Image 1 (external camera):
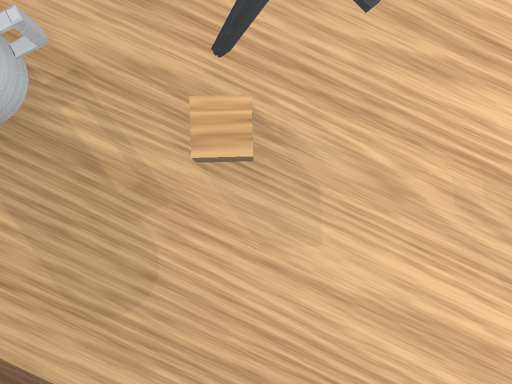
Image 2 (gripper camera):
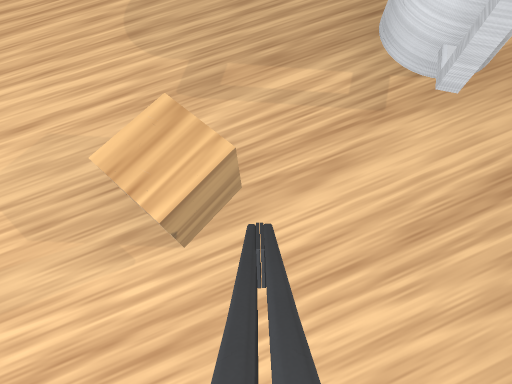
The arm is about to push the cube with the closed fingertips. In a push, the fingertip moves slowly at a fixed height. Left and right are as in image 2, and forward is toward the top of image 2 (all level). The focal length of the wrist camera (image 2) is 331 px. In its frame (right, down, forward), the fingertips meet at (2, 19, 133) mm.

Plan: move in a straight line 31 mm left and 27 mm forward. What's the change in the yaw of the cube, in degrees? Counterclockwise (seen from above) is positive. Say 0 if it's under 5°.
0

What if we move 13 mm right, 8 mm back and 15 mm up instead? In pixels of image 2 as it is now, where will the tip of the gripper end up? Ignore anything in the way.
(297, 250)
